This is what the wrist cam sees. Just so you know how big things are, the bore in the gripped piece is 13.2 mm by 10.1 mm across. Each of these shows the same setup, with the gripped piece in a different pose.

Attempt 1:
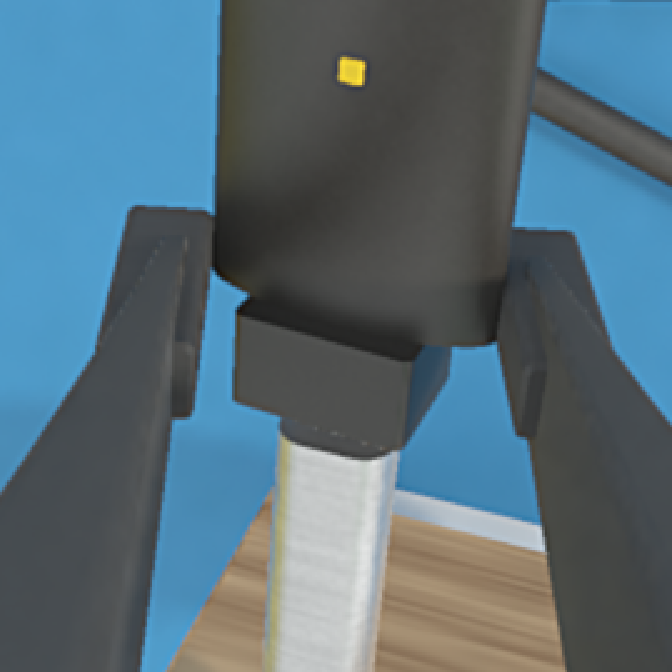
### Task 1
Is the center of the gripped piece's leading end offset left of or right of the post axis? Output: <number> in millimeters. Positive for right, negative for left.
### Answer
-0.1

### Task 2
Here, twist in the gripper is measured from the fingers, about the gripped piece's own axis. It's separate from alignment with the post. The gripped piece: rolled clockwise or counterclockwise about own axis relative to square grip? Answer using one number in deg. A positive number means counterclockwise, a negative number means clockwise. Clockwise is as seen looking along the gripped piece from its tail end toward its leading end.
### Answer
-23

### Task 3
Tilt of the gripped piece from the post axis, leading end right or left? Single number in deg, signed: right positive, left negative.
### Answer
0

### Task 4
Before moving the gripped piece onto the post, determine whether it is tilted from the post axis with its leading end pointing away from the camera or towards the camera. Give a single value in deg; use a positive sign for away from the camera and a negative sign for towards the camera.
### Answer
1

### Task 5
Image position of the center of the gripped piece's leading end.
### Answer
(342, 389)

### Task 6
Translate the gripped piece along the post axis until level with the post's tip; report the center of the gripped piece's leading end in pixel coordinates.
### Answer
(338, 428)

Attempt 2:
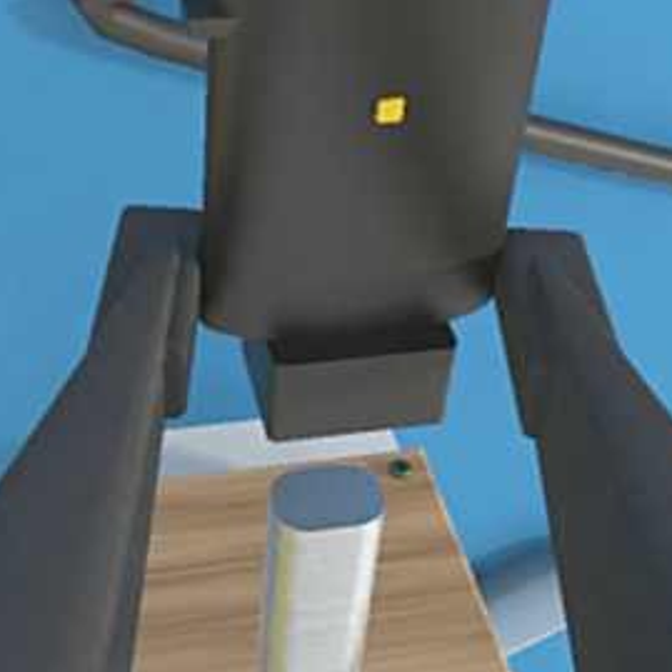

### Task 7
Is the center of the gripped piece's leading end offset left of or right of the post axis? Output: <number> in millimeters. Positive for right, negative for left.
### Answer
0.0

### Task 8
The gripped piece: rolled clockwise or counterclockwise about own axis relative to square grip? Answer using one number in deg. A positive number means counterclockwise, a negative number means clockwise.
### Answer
14

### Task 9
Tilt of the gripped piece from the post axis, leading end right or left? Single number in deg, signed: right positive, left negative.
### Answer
0

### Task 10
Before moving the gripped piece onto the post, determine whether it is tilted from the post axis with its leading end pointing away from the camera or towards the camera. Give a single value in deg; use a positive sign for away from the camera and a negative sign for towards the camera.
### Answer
0

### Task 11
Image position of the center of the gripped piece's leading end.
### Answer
(340, 383)

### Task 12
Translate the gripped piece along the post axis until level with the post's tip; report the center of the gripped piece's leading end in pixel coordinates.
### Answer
(327, 497)

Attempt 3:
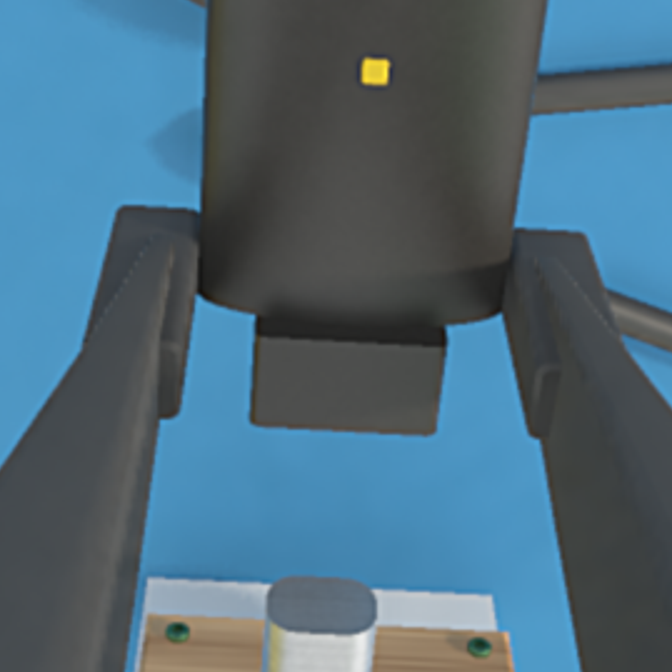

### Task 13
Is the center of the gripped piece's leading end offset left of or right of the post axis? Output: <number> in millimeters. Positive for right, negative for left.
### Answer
0.0

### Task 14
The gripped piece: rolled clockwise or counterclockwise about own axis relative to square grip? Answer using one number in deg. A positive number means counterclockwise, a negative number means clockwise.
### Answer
0

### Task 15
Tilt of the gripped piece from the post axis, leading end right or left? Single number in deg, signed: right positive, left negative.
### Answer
0

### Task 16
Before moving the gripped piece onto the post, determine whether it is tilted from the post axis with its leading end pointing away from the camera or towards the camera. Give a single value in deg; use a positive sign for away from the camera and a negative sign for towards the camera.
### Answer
0

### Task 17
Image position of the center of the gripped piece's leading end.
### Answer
(341, 389)

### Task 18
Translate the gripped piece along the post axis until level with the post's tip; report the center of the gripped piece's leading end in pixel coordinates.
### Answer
(321, 604)

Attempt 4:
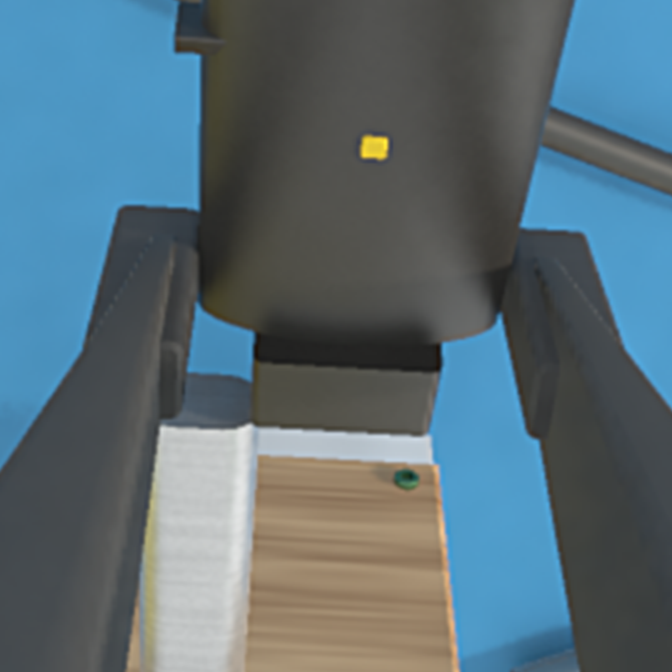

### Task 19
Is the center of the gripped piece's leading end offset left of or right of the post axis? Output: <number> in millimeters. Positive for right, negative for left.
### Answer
14.3

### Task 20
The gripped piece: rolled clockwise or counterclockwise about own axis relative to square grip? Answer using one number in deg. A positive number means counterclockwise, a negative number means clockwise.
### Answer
0

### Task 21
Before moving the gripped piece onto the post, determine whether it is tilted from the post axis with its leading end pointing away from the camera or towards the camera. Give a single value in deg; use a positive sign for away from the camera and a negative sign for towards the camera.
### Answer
14

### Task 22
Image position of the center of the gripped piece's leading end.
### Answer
(339, 375)

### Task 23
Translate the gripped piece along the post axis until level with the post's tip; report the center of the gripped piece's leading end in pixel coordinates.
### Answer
(337, 395)

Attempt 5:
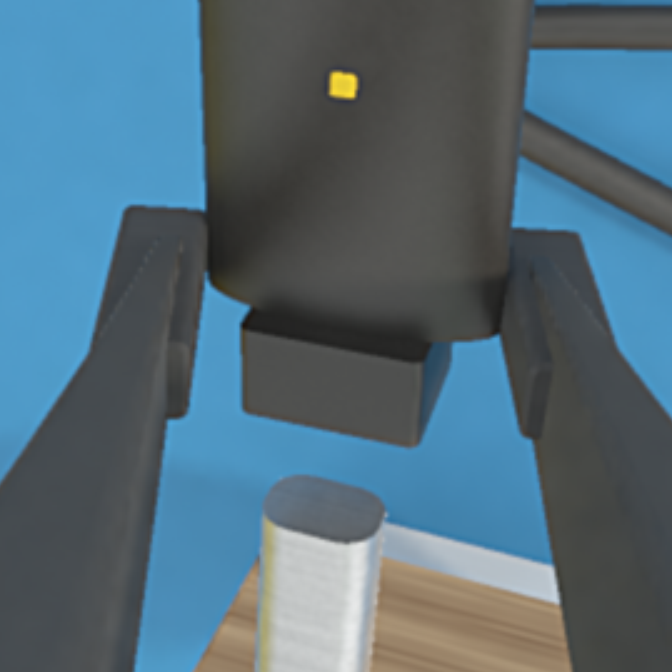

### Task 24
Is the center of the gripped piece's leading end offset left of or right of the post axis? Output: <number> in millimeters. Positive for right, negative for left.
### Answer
1.6

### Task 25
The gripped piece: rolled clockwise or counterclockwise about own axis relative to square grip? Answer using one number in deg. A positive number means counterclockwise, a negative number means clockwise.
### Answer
-17

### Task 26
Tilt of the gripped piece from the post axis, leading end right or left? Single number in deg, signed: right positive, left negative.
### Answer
2

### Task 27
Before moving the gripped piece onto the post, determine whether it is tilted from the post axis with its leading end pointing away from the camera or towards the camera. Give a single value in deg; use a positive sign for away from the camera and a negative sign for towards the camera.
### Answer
3

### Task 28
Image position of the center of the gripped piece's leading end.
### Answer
(348, 387)

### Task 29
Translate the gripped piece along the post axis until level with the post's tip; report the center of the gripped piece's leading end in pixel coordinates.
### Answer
(341, 476)

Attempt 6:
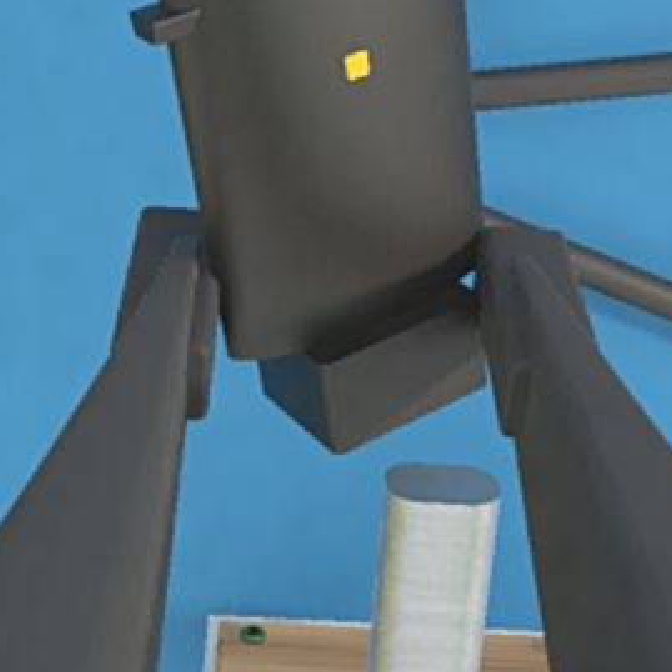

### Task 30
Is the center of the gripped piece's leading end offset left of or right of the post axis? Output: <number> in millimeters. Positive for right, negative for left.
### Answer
-8.1

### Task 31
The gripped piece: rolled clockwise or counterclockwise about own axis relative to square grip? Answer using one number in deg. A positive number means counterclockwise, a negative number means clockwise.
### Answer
31

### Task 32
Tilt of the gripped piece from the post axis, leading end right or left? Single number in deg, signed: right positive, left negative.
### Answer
10

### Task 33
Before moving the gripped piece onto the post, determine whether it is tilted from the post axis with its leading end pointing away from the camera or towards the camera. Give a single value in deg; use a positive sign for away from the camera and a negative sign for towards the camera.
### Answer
11

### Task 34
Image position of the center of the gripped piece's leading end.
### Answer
(373, 389)

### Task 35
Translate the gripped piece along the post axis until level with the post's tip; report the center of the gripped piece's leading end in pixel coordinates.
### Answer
(363, 505)

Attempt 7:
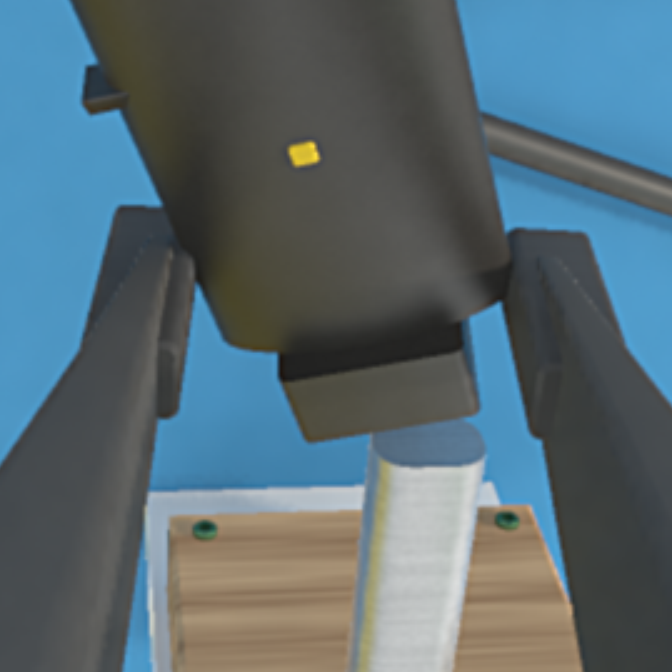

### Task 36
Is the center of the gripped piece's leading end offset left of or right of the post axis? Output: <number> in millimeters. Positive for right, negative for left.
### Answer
-5.2

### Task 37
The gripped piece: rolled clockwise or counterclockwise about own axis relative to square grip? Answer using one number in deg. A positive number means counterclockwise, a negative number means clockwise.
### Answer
3

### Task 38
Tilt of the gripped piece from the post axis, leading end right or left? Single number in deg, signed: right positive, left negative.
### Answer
15

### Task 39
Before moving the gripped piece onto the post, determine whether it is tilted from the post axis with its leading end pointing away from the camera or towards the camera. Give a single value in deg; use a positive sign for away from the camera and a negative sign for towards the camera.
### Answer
20

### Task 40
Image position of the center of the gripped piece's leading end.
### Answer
(387, 373)

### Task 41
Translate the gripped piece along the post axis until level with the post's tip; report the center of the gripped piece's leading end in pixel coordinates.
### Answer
(378, 450)

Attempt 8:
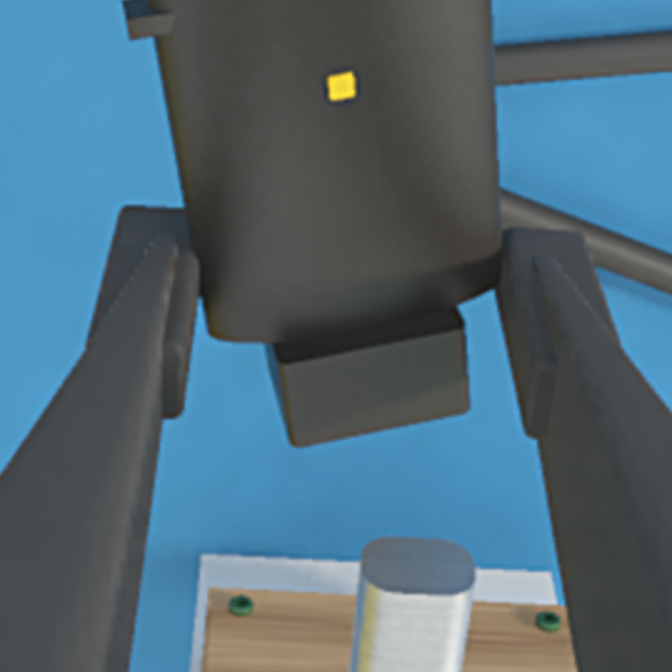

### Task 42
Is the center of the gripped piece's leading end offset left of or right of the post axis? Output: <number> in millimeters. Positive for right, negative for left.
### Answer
-7.6

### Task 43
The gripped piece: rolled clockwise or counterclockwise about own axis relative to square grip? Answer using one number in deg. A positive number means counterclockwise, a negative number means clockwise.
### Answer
11

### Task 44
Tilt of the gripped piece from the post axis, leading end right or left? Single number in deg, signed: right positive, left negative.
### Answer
9

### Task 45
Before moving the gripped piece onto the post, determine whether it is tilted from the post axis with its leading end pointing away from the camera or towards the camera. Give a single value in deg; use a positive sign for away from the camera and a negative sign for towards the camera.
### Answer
5

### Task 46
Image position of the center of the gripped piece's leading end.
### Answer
(366, 387)

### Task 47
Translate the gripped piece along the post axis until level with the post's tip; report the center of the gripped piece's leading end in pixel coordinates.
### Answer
(349, 549)
